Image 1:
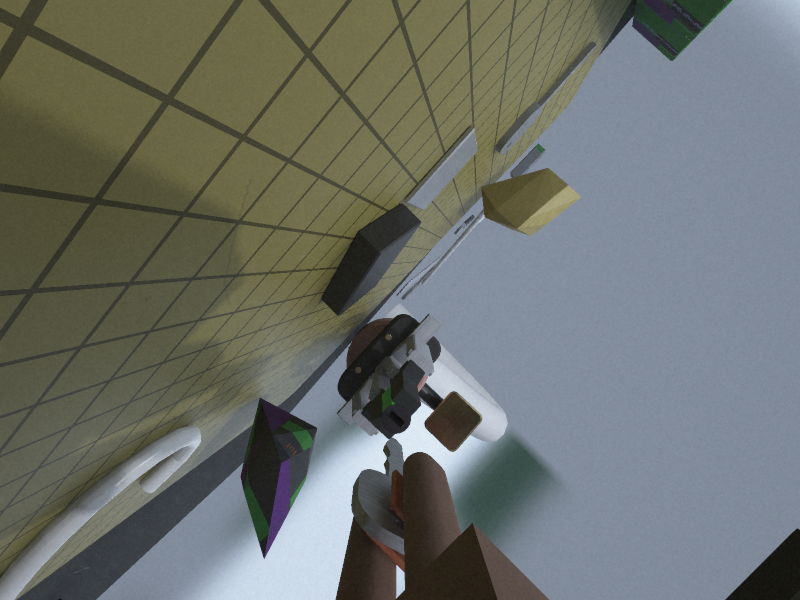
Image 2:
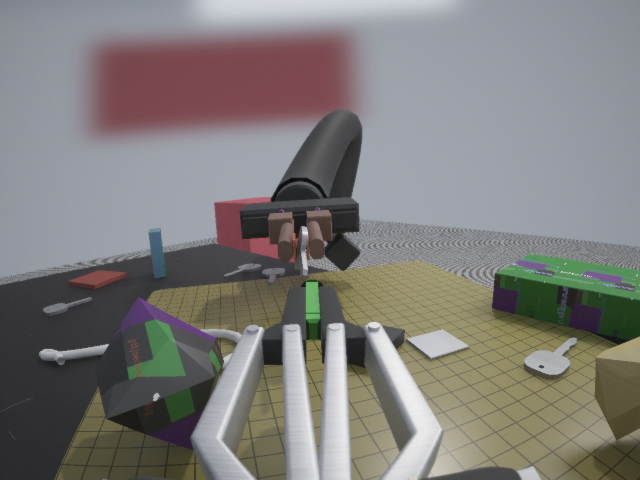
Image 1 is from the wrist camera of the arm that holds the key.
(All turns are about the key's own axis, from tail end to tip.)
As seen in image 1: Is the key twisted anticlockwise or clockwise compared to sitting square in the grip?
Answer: anticlockwise
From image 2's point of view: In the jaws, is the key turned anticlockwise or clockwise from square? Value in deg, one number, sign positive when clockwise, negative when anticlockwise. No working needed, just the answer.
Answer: 14
